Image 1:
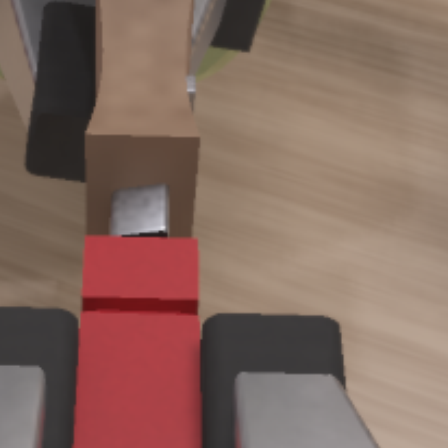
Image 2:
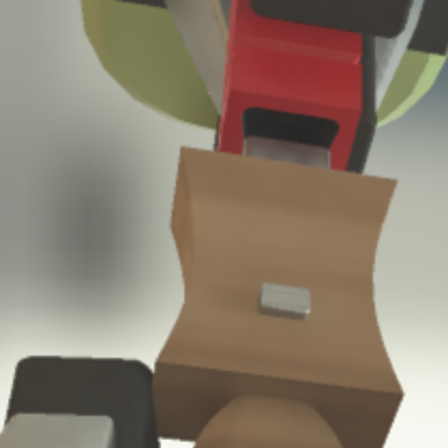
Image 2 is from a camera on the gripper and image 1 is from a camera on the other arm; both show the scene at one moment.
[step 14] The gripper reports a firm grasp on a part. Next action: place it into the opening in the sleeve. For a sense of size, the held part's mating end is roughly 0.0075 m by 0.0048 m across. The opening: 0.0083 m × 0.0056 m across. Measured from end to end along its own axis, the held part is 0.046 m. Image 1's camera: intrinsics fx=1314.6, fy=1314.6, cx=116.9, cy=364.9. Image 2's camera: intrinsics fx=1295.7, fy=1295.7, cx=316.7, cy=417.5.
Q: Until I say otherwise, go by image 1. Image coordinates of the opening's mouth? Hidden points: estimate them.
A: [139, 285]

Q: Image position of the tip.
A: [138, 260]

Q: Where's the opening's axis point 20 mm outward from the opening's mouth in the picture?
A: [143, 115]

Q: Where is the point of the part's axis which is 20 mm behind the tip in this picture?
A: [142, 95]

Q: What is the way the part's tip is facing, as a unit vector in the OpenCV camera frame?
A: [-0.03, 0.79, -0.61]

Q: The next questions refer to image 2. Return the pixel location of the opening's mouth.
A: [287, 138]

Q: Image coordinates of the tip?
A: [283, 161]

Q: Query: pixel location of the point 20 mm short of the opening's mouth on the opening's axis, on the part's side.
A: [279, 310]

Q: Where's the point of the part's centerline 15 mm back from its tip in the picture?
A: [277, 291]

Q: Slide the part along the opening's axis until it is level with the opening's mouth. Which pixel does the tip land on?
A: [284, 139]

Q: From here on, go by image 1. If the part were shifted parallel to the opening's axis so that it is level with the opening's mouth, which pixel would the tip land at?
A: [138, 287]
